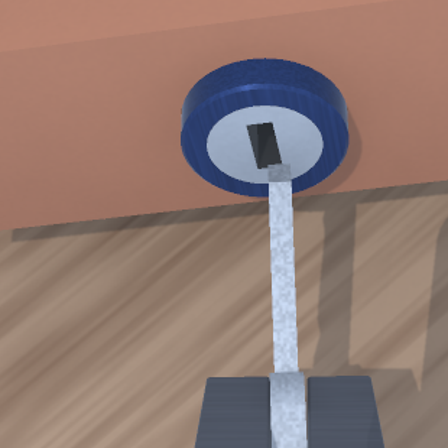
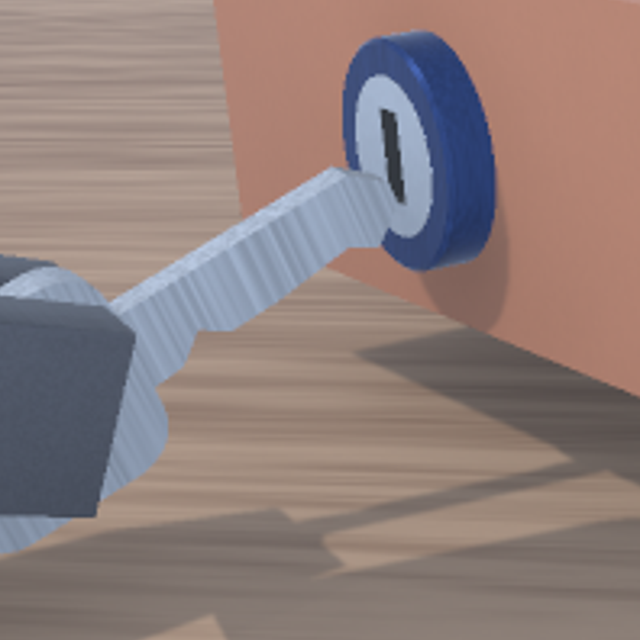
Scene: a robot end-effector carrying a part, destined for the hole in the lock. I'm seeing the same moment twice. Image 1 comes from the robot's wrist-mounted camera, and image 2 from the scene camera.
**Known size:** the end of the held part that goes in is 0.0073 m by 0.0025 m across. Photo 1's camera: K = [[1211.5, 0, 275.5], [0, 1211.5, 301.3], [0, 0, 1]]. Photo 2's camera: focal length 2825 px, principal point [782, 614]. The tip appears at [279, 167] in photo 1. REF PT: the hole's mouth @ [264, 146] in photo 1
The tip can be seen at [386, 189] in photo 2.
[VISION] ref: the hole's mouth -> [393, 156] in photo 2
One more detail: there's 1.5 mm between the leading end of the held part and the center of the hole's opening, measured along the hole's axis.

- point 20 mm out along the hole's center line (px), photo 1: [266, 289]
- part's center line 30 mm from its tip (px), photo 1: [287, 427]
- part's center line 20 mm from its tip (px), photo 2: [179, 317]
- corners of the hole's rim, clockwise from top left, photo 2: [379, 107], [396, 112], [406, 205], [390, 199]
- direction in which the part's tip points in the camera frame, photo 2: [0.77, -0.55, 0.31]
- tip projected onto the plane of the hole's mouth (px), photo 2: [403, 185]
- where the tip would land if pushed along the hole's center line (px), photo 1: [278, 157]
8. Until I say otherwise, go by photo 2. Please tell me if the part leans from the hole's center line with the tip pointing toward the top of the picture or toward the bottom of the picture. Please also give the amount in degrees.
up, 20°
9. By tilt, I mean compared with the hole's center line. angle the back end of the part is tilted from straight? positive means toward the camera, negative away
-7°
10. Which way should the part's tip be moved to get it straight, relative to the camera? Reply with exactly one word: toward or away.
away
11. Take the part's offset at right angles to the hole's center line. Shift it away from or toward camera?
Away
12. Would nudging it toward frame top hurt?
No
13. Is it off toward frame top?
No
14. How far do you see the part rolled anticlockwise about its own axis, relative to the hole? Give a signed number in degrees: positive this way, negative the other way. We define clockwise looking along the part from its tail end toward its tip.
-8
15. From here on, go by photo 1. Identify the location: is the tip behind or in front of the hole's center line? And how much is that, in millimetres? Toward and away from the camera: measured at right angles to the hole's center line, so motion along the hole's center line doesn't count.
behind, 2.0 mm
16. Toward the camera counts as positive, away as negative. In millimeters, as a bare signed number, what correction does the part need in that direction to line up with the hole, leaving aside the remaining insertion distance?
2.0
